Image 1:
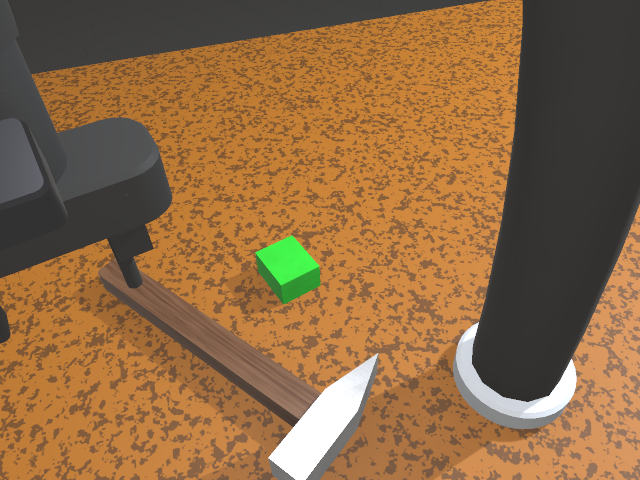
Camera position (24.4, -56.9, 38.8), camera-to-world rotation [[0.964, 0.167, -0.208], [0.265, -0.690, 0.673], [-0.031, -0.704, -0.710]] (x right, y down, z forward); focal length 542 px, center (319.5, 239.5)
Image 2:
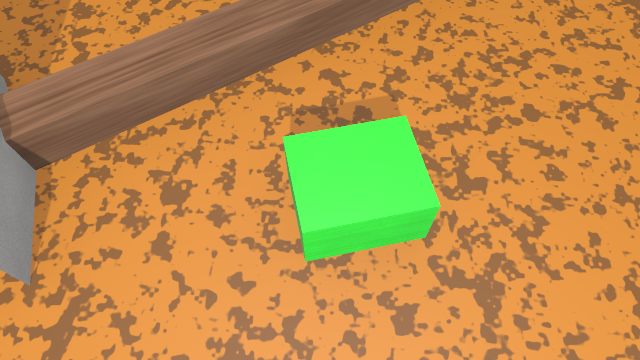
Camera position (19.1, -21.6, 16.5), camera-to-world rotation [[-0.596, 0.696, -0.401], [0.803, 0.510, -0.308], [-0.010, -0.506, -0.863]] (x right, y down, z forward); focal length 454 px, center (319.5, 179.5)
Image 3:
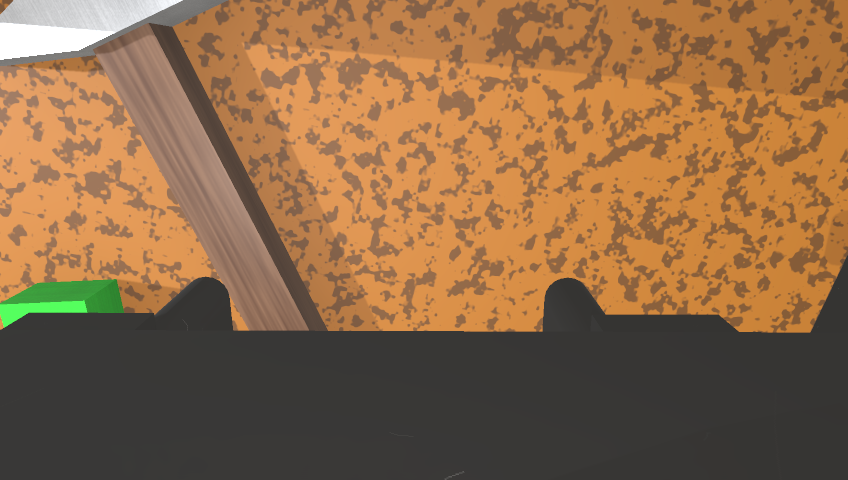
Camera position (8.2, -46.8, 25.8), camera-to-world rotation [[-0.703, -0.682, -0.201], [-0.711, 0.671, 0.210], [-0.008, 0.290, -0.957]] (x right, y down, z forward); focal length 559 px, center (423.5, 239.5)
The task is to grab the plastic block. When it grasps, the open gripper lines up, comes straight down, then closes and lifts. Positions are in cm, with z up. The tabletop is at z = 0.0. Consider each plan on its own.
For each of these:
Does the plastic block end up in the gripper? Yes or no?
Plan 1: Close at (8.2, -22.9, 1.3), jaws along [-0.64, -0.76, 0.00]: No
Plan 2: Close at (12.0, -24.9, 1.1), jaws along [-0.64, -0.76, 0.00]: Yes
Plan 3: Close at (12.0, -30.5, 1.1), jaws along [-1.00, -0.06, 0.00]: No
